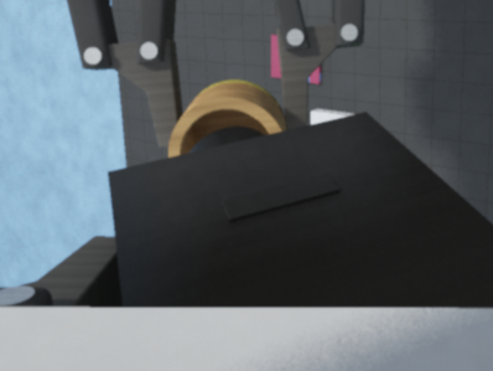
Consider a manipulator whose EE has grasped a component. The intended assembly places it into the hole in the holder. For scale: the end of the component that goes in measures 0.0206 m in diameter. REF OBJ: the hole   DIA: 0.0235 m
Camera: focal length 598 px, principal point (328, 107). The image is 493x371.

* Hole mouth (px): (228, 155)
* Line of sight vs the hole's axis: 18 degrees
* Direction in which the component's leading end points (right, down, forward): [-0.37, -0.37, 0.85]
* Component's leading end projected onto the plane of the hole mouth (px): (240, 136)
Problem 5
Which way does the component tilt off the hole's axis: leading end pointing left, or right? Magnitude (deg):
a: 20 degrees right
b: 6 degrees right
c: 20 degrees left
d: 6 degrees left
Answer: c
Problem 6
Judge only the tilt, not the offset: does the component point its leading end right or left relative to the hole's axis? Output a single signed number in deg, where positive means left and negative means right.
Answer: 20
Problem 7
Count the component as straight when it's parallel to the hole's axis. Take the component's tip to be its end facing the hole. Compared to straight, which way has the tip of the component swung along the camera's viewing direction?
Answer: Toward the camera
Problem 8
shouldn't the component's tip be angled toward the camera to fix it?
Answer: no
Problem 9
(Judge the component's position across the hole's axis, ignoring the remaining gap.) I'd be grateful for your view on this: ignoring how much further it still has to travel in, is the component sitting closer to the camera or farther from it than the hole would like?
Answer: closer
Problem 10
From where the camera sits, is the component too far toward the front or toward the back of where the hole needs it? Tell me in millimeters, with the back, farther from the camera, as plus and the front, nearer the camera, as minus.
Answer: -5.6 mm
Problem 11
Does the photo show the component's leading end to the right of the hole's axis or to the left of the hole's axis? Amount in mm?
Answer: 1.6 mm right
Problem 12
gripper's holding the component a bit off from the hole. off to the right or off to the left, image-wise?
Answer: to the right
